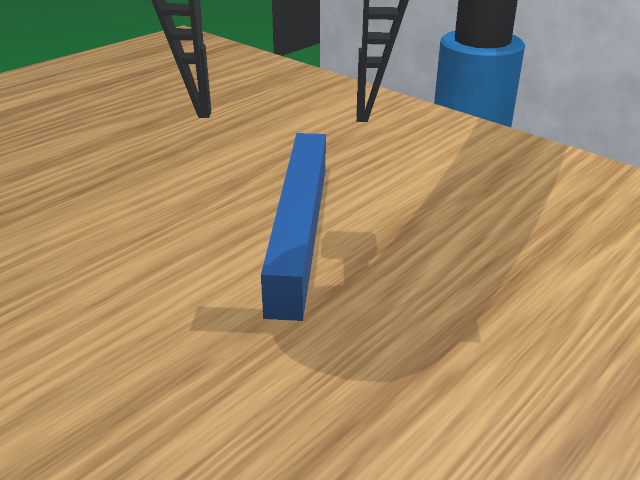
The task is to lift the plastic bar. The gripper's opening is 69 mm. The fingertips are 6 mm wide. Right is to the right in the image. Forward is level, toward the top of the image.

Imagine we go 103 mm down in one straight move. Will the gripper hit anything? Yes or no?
No
